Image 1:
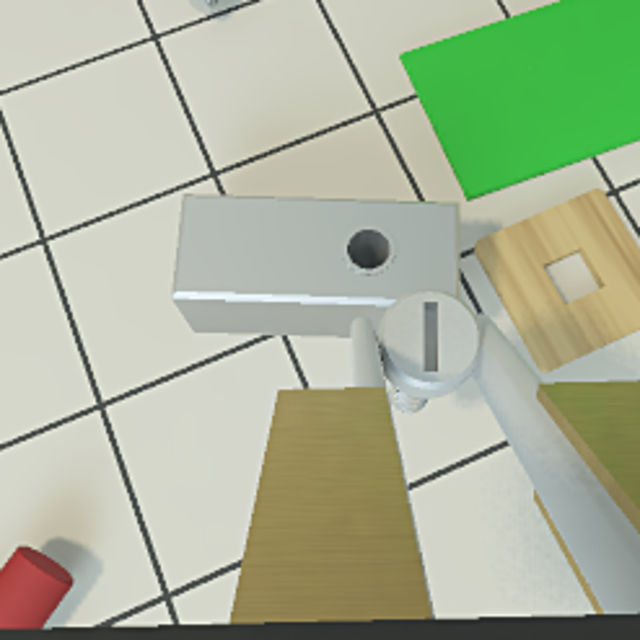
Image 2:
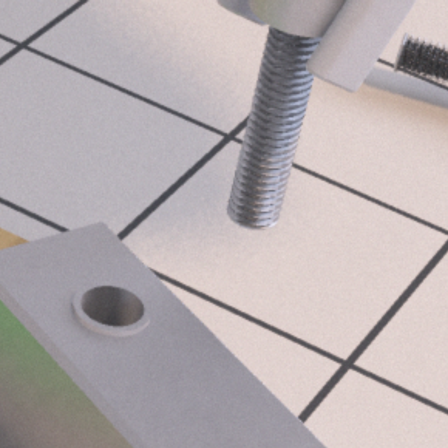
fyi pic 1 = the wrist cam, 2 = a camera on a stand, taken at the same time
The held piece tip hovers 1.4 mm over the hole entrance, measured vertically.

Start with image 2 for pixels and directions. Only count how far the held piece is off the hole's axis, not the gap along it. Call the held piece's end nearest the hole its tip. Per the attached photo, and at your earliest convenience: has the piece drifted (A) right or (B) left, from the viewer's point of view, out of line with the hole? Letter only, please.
A

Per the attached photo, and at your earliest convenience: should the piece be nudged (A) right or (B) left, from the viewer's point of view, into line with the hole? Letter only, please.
B

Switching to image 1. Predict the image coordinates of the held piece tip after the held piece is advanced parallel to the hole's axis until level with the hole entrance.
(407, 395)

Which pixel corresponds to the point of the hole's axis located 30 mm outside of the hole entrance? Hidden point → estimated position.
(372, 200)

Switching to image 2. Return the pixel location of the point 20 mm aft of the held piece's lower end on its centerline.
(274, 125)

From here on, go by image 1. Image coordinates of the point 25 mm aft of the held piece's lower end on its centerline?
(417, 372)

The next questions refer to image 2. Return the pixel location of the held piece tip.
(252, 215)

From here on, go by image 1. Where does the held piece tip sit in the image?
(408, 394)

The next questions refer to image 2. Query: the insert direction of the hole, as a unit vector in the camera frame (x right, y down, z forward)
[-0.12, 0.76, 0.64]

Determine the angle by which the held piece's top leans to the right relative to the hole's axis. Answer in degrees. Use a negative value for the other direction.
0

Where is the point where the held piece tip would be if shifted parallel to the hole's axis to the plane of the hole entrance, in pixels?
(250, 221)

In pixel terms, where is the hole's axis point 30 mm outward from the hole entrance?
(140, 163)

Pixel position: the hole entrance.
(112, 306)

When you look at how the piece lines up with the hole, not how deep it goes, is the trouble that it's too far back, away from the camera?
Yes

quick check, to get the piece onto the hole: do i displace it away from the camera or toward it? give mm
toward the camera, 33.9 mm

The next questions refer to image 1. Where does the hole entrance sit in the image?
(368, 249)
